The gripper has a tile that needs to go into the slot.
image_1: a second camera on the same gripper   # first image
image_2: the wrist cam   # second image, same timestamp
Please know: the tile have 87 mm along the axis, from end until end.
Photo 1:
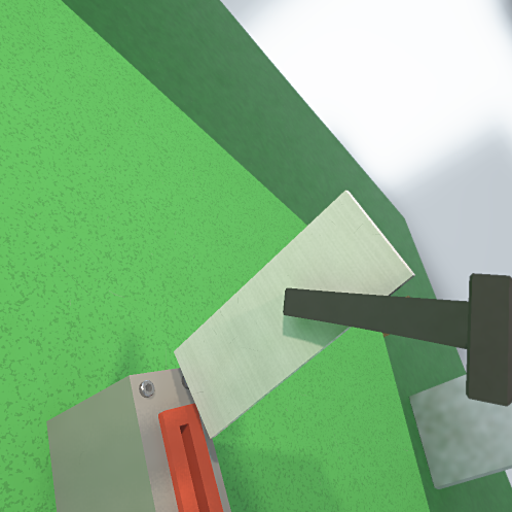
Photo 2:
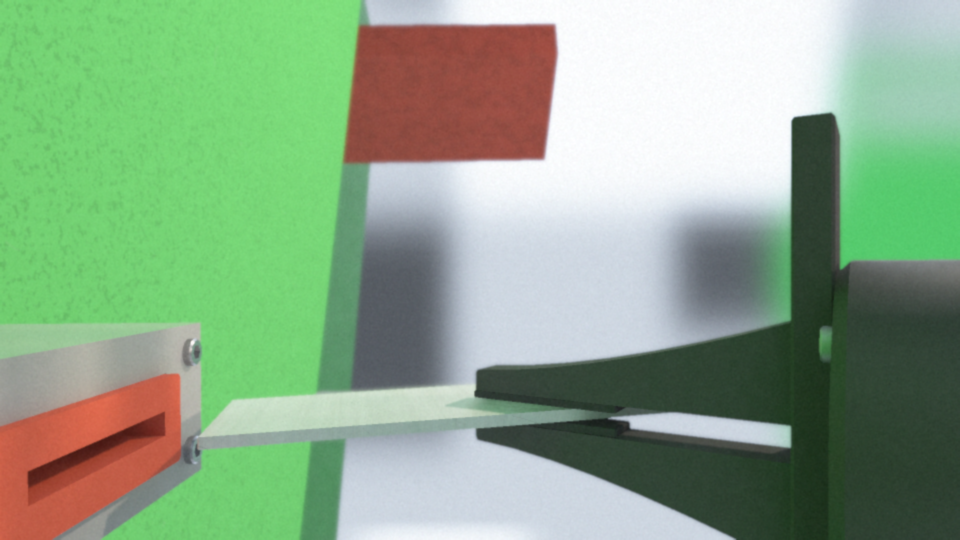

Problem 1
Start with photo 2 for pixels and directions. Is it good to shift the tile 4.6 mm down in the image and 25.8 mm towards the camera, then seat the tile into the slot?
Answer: Not yet. Swing the tile's tail end 4° down in the image and 11° towards the camera, pivoting on its tip. Then make that move, and guide it straight in.
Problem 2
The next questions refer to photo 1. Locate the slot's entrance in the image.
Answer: [197, 480]
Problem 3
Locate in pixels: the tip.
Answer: [192, 392]
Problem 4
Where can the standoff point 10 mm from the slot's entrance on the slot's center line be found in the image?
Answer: [219, 471]
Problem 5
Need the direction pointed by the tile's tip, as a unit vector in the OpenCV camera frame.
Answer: [-0.69, 0.66, 0.30]
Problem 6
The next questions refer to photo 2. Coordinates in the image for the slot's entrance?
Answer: [108, 450]
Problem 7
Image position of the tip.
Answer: [216, 421]
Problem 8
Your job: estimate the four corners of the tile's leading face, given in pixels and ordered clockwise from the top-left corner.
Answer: [231, 400], [232, 410], [197, 450], [196, 437]
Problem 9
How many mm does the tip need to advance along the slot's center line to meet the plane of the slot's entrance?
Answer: 5.7 mm
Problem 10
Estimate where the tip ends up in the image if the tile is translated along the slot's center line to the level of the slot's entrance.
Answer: [187, 422]
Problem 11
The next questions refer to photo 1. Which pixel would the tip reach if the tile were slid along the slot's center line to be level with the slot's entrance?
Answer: [181, 398]
